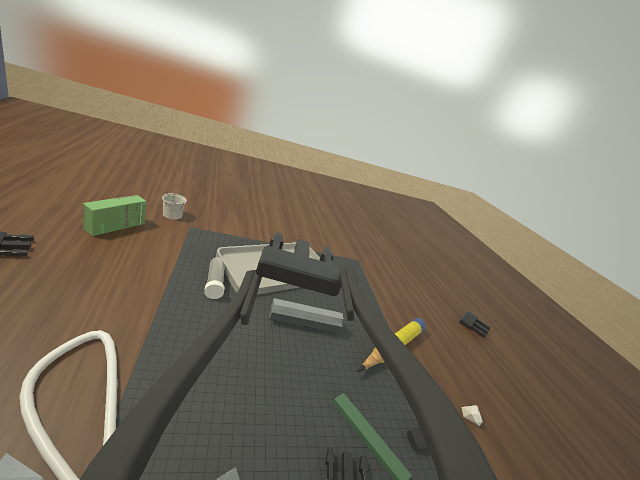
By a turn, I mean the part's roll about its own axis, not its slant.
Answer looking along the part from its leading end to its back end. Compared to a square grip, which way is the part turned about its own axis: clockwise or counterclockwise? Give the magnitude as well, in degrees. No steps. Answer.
Counterclockwise, 19.8 deg

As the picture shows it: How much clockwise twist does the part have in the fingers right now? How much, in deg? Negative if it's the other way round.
+19.8

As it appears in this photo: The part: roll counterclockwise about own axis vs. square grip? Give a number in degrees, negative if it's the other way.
-19.8
